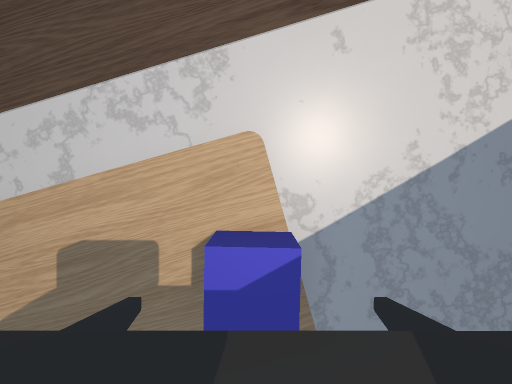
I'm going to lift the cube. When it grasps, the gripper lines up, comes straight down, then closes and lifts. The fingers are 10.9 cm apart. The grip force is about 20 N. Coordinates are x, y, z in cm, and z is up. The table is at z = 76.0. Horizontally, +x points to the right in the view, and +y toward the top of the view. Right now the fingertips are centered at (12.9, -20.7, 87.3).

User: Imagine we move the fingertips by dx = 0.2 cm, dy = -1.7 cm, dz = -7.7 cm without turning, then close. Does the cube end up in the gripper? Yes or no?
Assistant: Yes

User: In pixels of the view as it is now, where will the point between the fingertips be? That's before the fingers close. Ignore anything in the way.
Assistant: (260, 285)

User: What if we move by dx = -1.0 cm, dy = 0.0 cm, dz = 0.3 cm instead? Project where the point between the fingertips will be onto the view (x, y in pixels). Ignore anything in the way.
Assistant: (235, 305)

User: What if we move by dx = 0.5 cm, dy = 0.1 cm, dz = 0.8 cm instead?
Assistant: (268, 308)

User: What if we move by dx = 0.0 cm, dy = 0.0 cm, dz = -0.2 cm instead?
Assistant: (257, 301)

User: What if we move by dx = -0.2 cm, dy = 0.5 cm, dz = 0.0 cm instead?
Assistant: (253, 292)

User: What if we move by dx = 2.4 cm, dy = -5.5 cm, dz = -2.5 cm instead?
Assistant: (300, 382)

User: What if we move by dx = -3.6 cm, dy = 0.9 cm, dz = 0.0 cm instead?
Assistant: (180, 283)

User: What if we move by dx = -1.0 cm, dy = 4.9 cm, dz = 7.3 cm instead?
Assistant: (217, 219)

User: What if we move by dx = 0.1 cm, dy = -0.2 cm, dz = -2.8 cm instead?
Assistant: (259, 286)
